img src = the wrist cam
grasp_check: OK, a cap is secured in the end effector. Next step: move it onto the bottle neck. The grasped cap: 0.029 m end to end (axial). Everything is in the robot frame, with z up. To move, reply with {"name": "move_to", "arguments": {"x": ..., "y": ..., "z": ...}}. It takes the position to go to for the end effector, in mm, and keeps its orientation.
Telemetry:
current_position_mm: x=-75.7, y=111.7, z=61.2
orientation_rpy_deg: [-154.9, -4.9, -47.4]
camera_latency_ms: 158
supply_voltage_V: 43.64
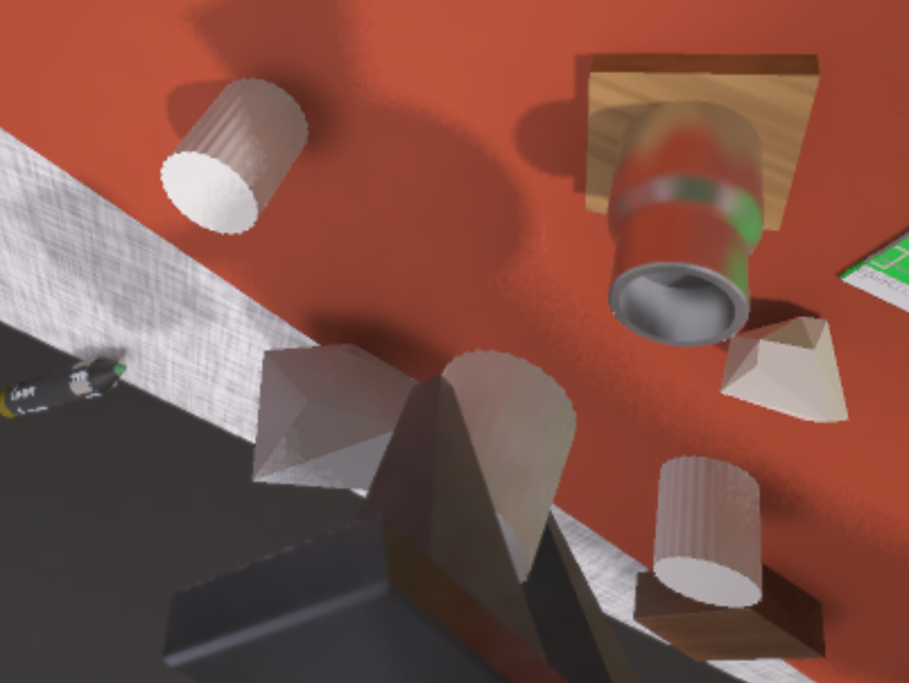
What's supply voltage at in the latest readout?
43.64 V
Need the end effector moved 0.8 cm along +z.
{"name": "move_to", "arguments": {"x": -75.7, "y": 111.7, "z": 69.2}}
